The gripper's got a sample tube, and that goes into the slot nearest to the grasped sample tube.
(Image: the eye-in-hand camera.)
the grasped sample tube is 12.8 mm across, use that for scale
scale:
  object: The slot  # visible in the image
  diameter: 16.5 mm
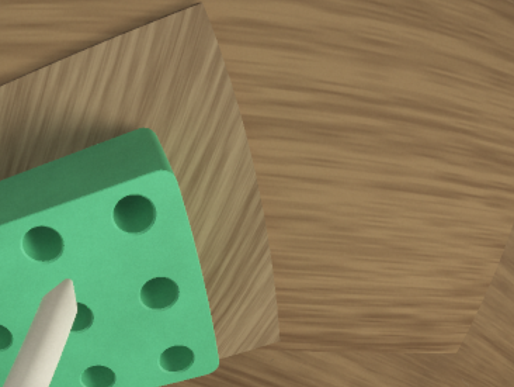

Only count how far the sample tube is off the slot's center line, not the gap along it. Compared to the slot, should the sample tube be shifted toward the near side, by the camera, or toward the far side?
Toward the far side, 4 mm.
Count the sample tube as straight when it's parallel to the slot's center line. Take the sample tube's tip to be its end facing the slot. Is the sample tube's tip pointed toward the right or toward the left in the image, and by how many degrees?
Toward the right, 12°
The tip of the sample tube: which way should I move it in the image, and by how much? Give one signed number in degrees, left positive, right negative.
12°
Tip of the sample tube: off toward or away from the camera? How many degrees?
Toward, 13°
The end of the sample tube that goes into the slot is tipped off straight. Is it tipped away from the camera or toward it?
toward
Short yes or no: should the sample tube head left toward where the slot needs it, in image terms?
Yes
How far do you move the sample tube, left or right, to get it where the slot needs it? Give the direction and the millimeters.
11 mm left
